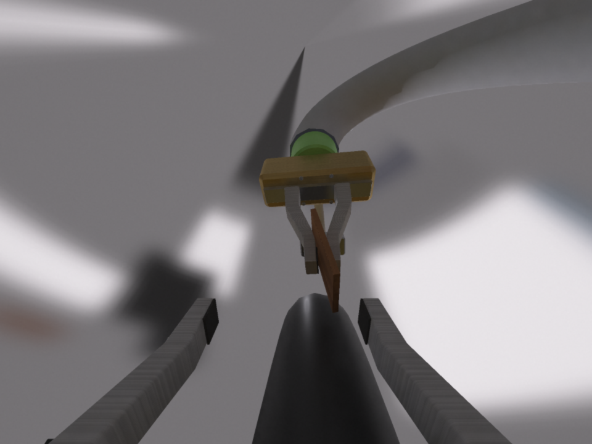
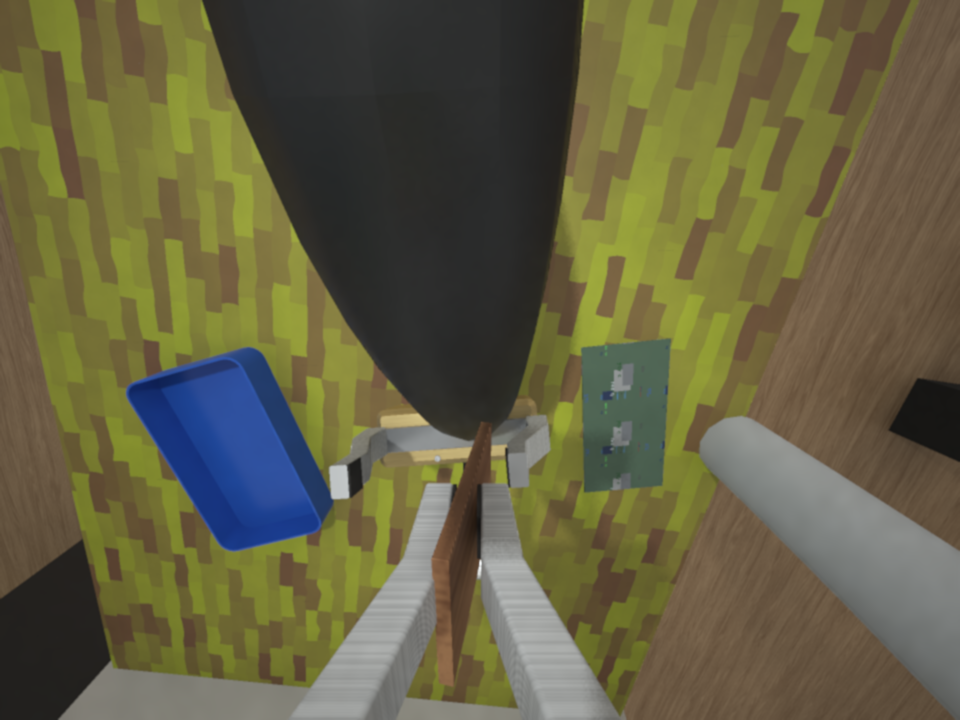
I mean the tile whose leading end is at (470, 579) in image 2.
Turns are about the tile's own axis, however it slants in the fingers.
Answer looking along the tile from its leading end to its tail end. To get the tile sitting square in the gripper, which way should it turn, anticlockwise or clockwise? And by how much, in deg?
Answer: 11 degrees clockwise
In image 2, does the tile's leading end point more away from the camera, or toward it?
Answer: Away
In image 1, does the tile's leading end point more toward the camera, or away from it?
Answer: Toward
